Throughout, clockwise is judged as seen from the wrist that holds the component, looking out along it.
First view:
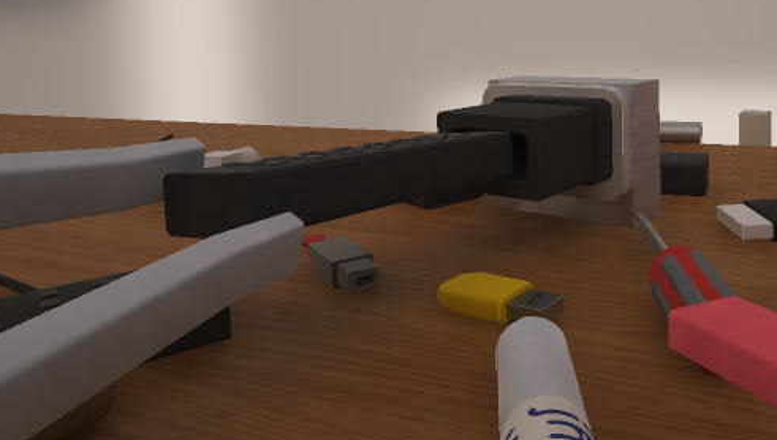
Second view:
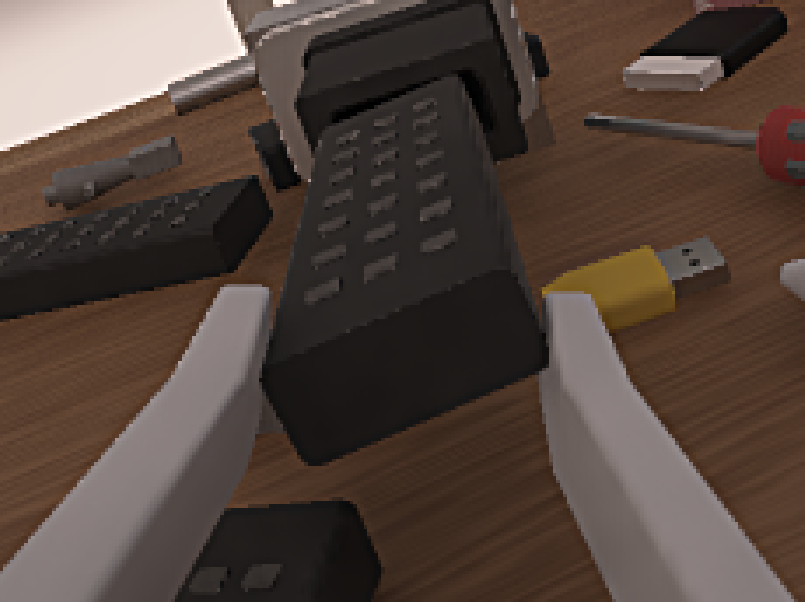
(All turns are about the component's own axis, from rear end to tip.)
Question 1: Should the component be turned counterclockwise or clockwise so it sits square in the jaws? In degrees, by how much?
25.7 degrees clockwise

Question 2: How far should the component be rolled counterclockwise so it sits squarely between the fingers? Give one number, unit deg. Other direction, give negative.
-25.7
